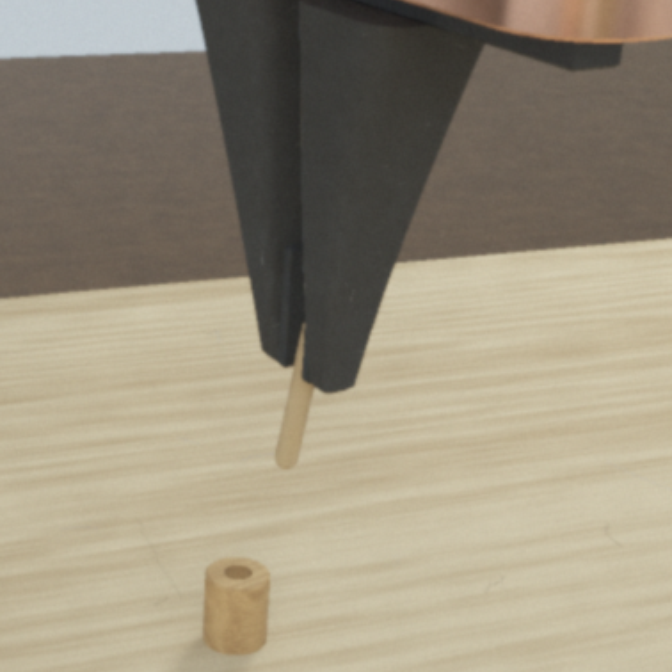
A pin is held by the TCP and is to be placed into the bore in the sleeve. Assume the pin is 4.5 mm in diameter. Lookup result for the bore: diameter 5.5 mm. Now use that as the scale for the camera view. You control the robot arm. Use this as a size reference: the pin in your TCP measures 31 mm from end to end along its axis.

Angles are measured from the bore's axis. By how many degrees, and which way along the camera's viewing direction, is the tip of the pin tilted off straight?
7° away from the camera

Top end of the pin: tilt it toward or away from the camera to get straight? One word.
away

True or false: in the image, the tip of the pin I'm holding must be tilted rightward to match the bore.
True

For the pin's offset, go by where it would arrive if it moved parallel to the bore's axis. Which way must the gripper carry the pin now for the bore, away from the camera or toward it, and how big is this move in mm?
Toward the camera, 5.1 mm.

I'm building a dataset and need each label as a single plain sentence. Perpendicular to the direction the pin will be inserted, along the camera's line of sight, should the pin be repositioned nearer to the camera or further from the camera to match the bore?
It should be repositioned nearer to the camera.

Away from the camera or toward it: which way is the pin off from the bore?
away

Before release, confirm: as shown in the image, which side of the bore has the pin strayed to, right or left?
Right

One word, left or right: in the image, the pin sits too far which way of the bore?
right

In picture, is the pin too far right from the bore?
Yes
